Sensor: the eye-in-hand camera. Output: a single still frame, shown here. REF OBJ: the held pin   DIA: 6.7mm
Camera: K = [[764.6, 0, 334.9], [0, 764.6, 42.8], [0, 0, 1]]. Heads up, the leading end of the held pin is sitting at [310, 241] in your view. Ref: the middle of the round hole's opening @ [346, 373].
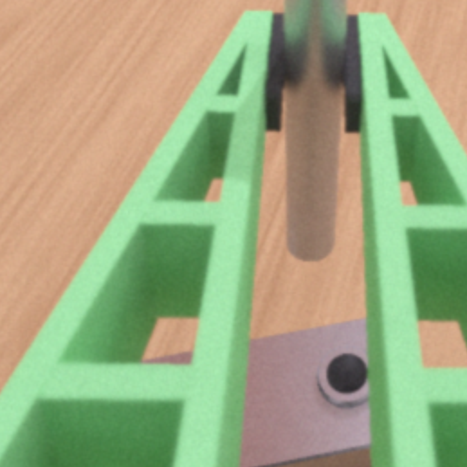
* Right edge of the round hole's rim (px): [367, 370]
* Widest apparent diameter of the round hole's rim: 42 px
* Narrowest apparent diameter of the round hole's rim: 40 px
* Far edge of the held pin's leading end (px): [308, 222]
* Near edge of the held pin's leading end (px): [312, 261]
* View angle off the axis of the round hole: 27 degrees
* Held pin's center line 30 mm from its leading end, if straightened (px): [286, 77]
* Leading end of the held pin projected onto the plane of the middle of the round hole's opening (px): [332, 390]
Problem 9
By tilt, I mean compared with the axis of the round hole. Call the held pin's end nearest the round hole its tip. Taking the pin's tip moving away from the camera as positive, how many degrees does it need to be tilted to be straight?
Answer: 2°
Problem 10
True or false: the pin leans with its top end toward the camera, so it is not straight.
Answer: False
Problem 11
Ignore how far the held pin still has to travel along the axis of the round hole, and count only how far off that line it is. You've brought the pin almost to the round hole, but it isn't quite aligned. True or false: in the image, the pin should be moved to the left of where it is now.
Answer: False
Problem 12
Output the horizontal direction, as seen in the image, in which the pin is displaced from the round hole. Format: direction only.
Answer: left
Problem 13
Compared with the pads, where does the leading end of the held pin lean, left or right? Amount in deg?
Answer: 0 degrees
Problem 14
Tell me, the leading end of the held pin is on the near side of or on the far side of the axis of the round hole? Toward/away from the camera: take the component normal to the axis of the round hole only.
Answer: Near side
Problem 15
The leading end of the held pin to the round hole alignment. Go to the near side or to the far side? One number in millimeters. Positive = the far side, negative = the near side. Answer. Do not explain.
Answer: 2.6
